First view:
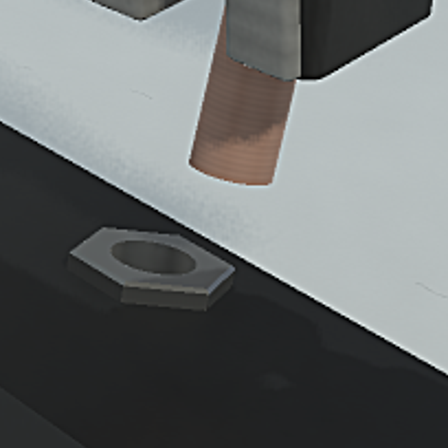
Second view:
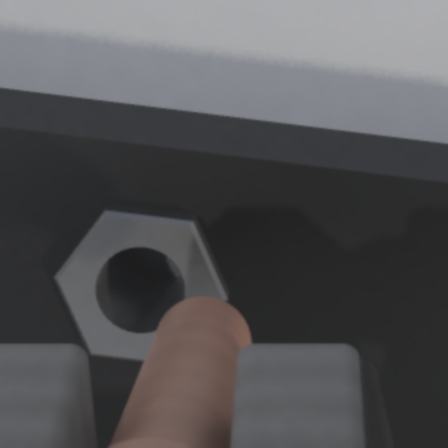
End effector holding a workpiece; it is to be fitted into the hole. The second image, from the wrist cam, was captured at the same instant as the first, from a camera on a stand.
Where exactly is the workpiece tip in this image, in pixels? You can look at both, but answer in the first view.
[230, 171]
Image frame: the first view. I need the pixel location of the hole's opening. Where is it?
[153, 257]
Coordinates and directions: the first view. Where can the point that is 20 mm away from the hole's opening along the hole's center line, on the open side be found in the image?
[189, 69]
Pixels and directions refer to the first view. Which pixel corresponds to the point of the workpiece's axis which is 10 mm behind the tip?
[253, 73]
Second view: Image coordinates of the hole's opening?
[140, 290]
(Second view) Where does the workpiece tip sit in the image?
[203, 344]
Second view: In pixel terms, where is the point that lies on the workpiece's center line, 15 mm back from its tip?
[180, 423]
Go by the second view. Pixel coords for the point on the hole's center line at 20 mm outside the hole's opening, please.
[101, 392]
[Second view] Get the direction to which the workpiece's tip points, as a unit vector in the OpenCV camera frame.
[0.02, -0.04, 1.00]
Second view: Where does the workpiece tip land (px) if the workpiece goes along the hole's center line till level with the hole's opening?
[214, 288]
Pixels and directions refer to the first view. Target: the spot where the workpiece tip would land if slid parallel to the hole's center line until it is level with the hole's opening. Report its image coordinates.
[208, 283]
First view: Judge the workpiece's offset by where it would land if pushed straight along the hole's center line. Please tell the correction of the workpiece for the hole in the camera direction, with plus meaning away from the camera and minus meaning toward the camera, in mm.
+4.4 mm
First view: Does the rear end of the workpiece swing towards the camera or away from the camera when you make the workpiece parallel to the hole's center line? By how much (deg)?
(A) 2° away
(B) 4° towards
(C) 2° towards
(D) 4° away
B
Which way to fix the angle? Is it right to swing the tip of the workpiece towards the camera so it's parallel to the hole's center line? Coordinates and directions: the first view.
No
